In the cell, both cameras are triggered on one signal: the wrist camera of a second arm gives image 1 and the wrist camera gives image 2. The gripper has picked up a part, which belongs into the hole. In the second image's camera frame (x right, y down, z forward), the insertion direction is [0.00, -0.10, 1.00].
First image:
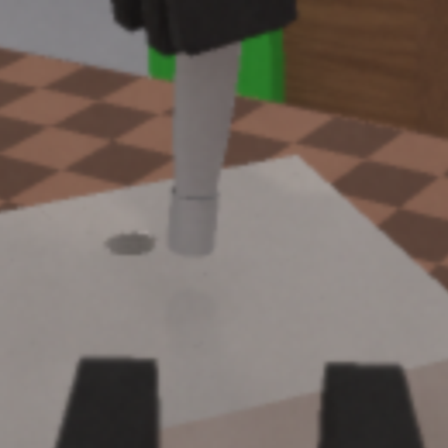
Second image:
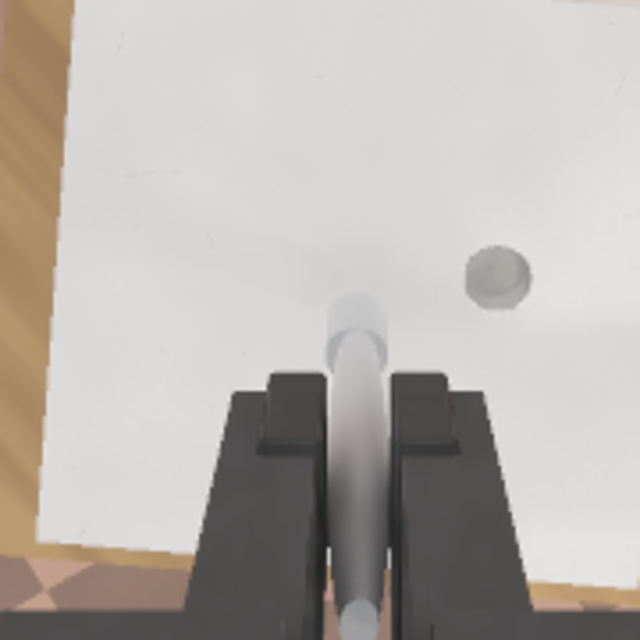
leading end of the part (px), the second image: [356, 317]
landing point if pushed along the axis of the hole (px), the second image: [356, 301]
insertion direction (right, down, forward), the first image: [0.02, 0.89, 0.46]
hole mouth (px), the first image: [131, 243]

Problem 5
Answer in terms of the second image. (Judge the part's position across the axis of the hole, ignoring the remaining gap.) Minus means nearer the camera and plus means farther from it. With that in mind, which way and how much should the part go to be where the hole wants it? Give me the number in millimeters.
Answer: -0.7 mm

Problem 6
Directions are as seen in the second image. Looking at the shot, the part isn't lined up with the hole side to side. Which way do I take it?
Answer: Right

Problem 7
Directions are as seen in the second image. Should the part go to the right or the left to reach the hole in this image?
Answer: The right
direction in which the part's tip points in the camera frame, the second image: [-0.01, -0.24, 0.97]

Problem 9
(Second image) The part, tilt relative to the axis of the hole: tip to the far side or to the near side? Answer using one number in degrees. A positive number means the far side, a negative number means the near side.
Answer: -8

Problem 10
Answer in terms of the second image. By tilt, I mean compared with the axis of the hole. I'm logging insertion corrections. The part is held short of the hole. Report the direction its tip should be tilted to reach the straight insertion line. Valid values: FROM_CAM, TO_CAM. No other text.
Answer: FROM_CAM
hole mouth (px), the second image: [497, 279]
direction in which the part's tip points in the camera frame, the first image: [-0.11, 0.91, 0.39]
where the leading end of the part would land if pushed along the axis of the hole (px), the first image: [192, 282]
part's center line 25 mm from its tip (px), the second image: [357, 435]
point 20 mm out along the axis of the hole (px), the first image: [122, 122]
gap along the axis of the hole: 5.7 mm
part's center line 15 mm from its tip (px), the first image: [199, 149]
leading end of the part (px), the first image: [190, 247]

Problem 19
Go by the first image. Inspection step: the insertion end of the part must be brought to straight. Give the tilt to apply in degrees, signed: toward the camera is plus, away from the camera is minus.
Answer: -3°
